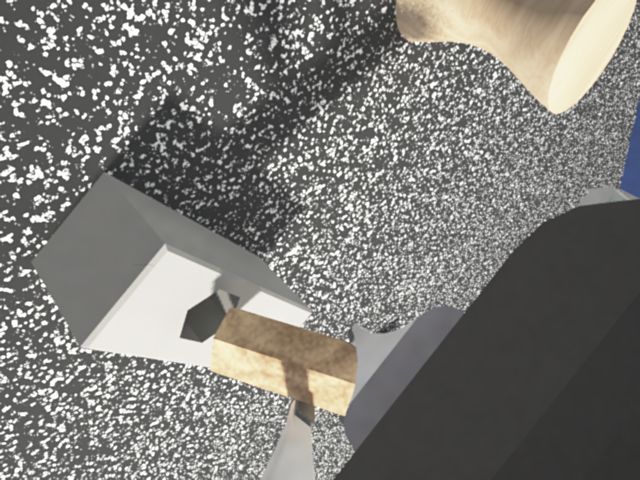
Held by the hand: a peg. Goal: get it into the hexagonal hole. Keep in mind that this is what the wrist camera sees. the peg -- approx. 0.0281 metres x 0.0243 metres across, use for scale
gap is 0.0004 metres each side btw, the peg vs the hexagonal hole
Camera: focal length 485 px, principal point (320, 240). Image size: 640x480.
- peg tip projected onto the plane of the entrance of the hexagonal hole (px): (209, 316)
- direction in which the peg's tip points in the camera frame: [-0.94, -0.24, 0.23]
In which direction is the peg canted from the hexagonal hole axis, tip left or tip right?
left
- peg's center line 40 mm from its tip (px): (323, 369)
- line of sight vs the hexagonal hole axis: 56°
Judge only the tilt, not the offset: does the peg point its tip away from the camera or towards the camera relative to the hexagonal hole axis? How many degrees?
towards, 8°
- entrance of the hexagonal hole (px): (210, 317)
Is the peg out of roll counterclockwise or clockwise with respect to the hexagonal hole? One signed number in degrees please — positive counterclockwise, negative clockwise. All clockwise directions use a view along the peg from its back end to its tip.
0
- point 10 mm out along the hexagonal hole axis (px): (223, 333)
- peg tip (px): (226, 338)
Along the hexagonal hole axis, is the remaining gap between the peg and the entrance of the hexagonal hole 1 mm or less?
no
